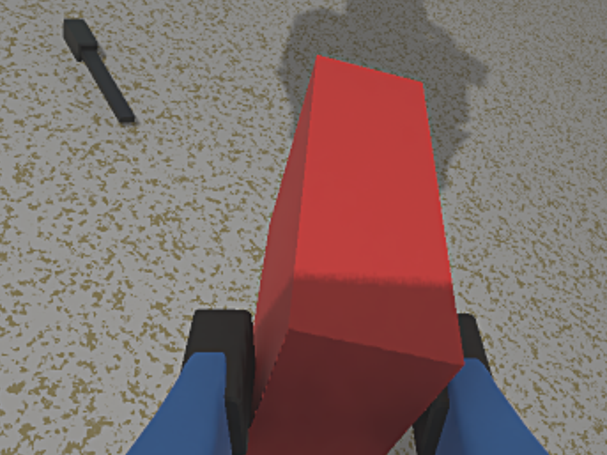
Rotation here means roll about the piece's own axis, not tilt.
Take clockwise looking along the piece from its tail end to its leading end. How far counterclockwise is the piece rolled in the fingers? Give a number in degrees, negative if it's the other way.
-14

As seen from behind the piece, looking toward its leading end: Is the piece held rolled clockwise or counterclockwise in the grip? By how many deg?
clockwise, 14 degrees
